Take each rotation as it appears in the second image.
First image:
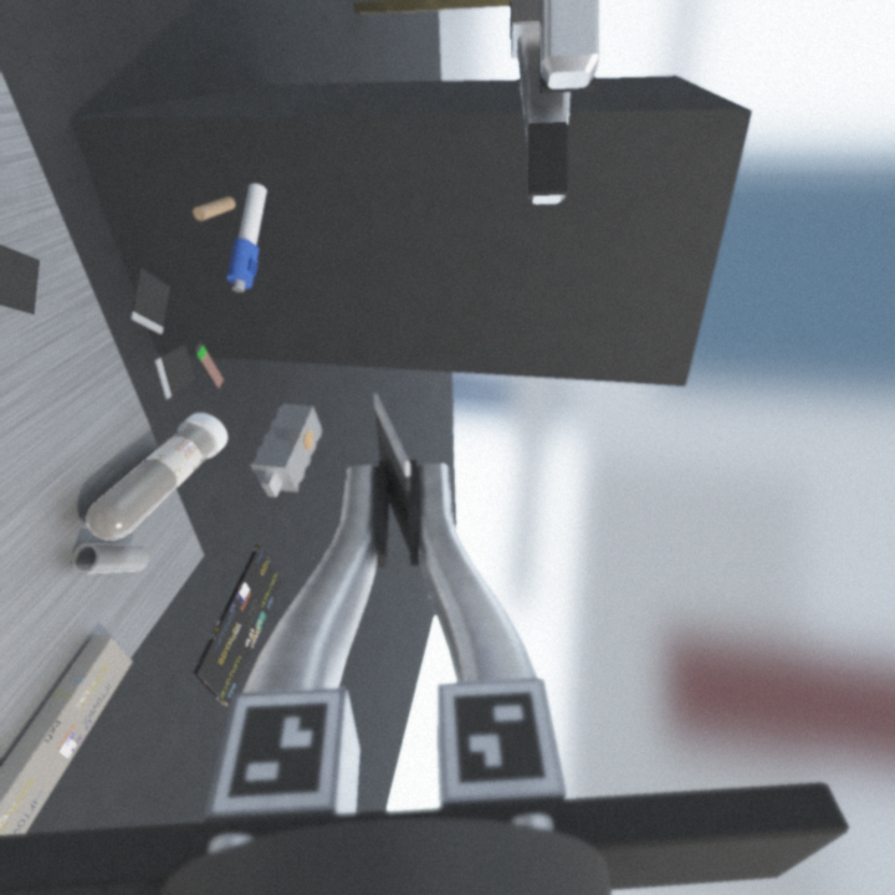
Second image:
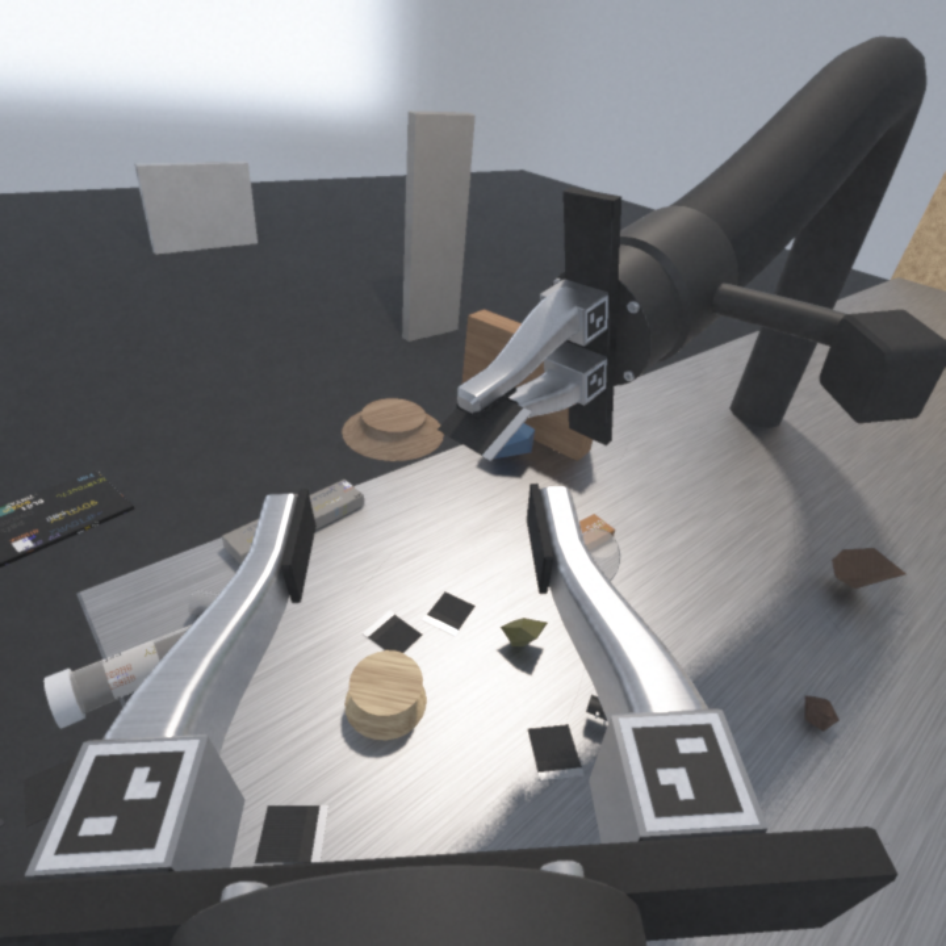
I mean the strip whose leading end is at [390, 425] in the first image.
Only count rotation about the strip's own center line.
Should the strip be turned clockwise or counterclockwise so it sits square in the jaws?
Clockwise
